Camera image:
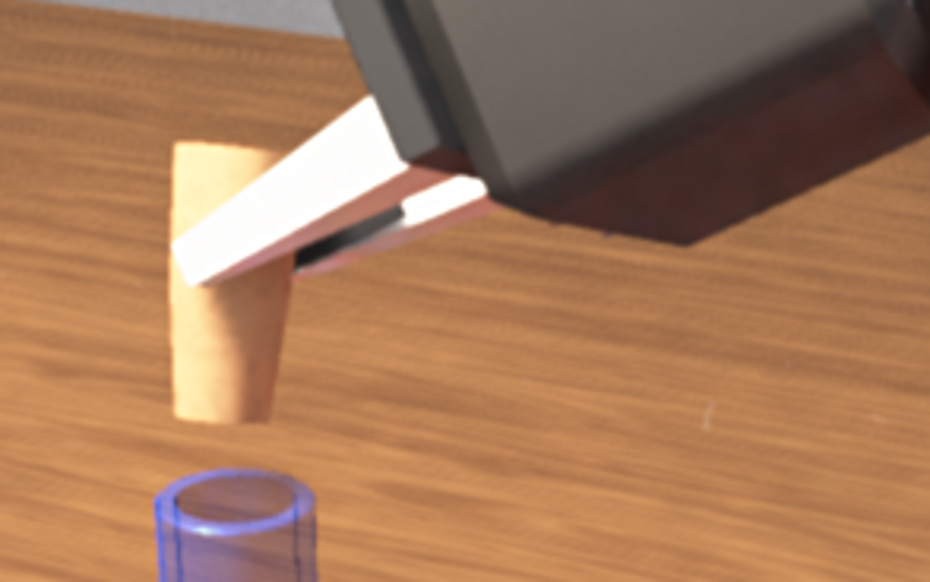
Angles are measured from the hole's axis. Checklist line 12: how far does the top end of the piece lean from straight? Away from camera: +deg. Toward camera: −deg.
17°
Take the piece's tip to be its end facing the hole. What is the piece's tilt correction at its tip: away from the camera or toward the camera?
The tip needs 17° away from the camera.
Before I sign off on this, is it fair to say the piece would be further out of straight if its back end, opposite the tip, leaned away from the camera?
Yes
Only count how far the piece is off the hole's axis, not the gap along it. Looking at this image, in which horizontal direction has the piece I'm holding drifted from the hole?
To the left.
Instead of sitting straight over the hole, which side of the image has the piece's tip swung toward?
Left
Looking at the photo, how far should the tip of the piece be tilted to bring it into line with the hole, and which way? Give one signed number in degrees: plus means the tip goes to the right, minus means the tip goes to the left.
7°
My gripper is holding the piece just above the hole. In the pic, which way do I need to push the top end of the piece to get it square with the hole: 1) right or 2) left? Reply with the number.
2
